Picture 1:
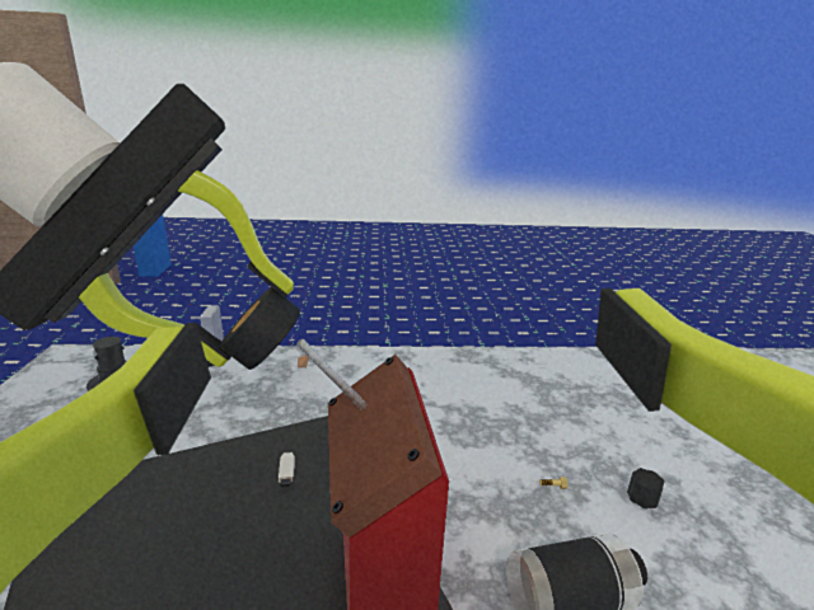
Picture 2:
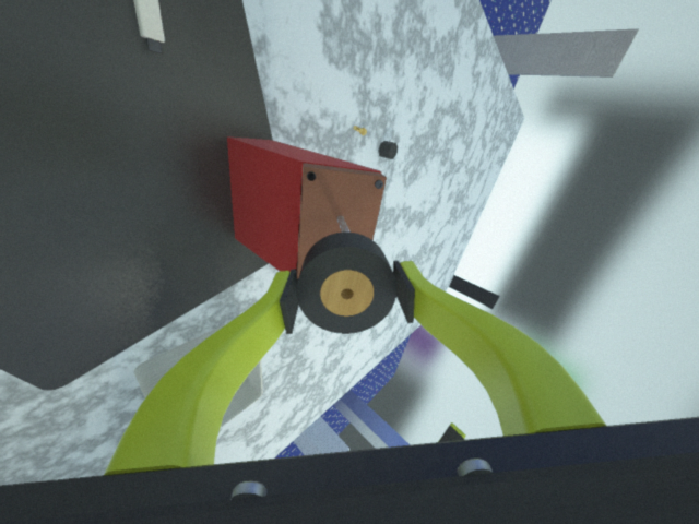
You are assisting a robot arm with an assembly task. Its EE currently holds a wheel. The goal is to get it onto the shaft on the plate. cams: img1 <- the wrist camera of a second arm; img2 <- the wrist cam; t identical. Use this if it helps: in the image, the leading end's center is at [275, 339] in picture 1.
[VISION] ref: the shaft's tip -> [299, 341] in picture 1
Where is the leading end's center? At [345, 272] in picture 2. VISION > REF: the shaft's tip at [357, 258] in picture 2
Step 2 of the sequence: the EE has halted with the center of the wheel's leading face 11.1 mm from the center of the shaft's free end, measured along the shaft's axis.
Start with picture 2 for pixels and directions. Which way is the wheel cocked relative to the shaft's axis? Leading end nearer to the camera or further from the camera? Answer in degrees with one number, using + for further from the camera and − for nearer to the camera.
8.8
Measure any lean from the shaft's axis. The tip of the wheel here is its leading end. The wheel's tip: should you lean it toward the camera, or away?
toward
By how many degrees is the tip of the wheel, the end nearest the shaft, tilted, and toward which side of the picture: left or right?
5.3° to the right
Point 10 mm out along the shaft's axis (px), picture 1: [288, 330]
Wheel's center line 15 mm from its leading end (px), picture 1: [254, 322]
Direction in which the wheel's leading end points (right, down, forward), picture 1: [0.70, 0.64, 0.30]
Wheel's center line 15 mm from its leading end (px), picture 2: [346, 287]
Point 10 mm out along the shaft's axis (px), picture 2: [361, 267]
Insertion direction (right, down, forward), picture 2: [-0.19, -0.51, 0.84]
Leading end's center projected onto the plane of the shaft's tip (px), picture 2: [342, 261]
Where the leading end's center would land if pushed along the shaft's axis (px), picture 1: [288, 352]
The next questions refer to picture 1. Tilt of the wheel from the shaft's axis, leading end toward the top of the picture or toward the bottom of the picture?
Up
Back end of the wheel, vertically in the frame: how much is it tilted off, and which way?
6.1°, down
